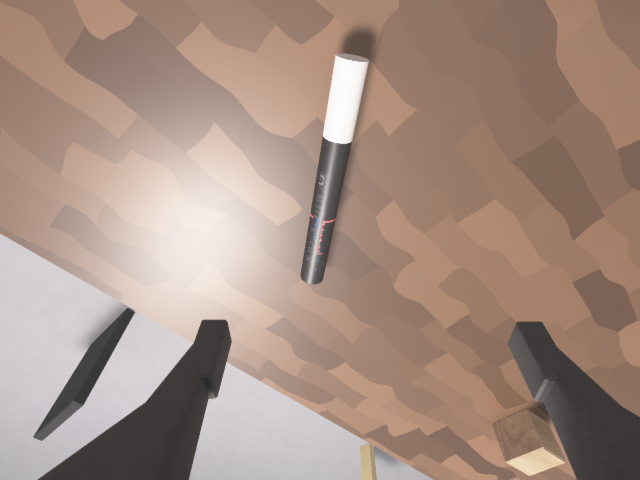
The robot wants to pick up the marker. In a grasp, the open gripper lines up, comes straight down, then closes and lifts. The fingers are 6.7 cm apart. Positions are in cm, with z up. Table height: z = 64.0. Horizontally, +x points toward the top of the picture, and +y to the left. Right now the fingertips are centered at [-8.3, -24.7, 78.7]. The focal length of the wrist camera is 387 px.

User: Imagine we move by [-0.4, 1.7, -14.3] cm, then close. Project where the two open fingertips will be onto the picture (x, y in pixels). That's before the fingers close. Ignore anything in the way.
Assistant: [254, 133] and [376, 132]

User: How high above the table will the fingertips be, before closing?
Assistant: 0.4 cm

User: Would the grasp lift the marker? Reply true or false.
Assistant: true
